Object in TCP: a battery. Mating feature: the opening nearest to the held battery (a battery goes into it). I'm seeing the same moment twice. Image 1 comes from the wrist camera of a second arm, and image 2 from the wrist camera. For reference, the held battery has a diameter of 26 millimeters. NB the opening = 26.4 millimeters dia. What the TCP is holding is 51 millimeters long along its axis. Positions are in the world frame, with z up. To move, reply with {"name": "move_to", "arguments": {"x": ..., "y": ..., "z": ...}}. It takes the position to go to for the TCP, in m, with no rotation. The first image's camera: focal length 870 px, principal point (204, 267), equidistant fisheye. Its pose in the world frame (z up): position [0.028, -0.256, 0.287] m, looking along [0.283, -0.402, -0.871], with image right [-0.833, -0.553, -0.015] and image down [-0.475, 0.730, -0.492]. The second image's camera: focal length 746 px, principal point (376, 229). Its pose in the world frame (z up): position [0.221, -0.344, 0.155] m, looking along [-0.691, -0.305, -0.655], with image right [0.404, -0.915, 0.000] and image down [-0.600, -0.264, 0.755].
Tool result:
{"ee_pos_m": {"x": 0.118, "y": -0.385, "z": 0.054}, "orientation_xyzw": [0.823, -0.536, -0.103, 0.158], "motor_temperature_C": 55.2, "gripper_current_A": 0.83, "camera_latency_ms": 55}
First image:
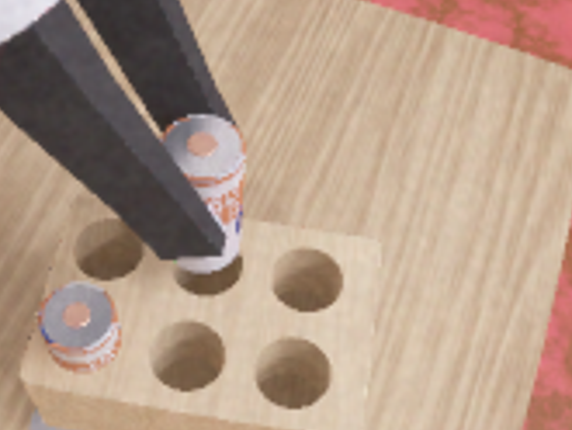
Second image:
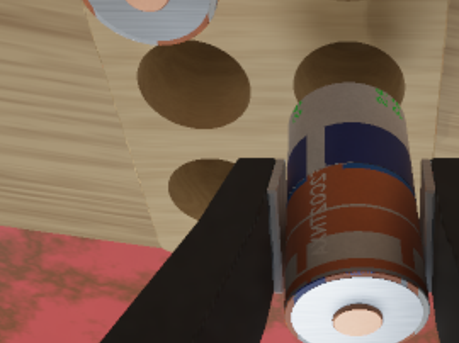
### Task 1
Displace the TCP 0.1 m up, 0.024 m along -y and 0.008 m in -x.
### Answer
{"name": "move_to", "arguments": {"x": 0.110, "y": -0.409, "z": 0.154}}
